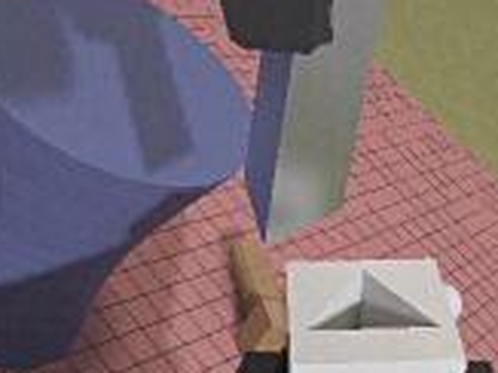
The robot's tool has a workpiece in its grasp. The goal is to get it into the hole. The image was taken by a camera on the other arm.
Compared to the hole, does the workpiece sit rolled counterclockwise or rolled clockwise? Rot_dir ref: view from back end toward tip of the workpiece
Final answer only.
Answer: Counterclockwise
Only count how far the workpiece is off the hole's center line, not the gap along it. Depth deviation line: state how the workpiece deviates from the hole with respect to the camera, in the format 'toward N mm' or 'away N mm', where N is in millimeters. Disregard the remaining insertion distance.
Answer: away 12.1 mm
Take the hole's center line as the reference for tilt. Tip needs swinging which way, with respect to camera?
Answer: Toward the camera.
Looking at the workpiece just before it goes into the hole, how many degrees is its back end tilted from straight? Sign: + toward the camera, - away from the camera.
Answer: +9.3°
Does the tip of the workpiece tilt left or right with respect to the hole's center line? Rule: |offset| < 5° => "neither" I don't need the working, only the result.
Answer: Left
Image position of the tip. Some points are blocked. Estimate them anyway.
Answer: (282, 216)
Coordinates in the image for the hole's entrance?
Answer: (369, 307)
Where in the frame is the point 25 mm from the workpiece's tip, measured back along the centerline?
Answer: (306, 67)
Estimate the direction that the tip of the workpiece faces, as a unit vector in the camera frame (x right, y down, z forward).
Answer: [-0.18, 0.87, 0.45]
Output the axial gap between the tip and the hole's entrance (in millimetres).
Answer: 7.4 mm
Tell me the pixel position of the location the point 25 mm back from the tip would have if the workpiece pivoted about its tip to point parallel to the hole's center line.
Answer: (283, 52)
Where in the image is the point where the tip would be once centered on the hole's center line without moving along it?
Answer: (371, 262)
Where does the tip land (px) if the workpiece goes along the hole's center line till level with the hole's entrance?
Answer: (282, 260)
